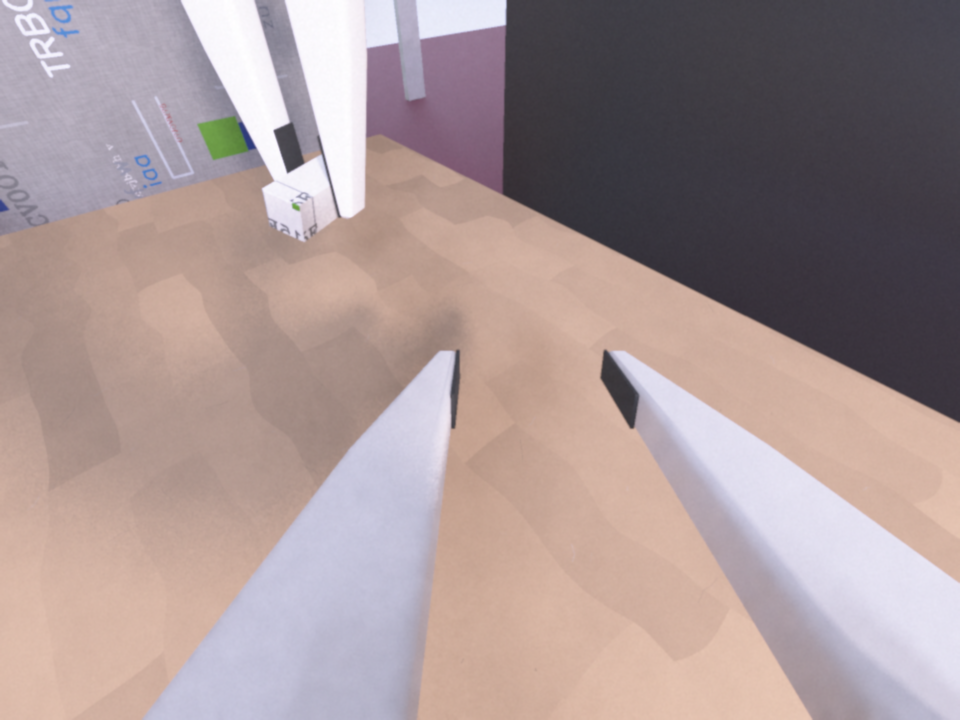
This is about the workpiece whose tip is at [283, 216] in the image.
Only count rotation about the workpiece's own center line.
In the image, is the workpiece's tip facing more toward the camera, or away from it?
toward
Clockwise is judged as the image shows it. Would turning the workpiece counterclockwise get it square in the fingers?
yes
